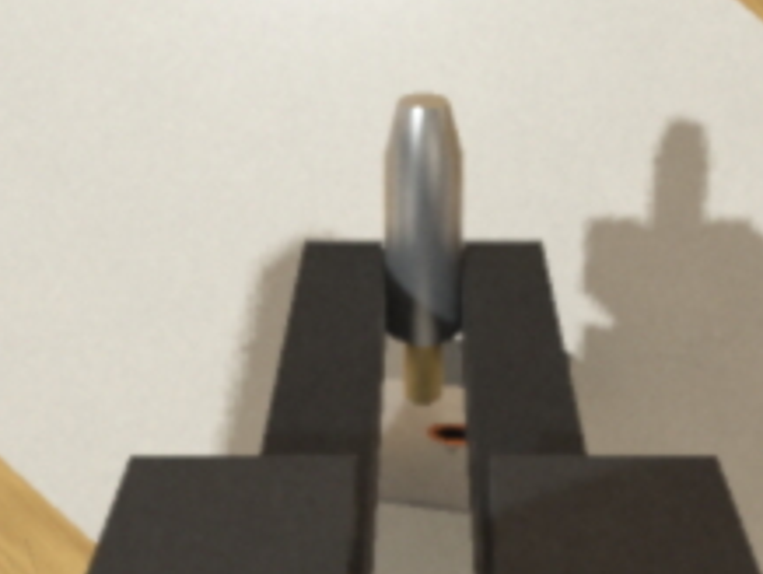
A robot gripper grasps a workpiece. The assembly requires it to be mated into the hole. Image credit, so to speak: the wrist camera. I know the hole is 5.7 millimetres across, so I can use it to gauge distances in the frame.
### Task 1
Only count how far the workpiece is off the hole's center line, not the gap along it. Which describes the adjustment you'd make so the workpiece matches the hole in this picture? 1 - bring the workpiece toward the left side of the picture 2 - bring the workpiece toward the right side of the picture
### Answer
2
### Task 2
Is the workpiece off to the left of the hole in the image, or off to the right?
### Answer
It's off to the left.
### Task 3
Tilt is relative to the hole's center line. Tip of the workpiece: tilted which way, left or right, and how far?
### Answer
3.9° to the right
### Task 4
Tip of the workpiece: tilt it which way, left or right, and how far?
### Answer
3.9° to the left
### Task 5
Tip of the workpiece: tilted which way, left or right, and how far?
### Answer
3.9° to the right
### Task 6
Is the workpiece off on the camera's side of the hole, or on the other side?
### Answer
the camera's side
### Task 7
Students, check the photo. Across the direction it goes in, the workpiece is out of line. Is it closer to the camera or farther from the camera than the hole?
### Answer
Closer
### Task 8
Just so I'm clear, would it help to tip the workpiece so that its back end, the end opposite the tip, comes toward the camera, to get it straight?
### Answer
No
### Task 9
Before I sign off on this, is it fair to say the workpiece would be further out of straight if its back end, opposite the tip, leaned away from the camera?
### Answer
No
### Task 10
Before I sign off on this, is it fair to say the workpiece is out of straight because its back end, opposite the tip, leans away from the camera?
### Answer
No
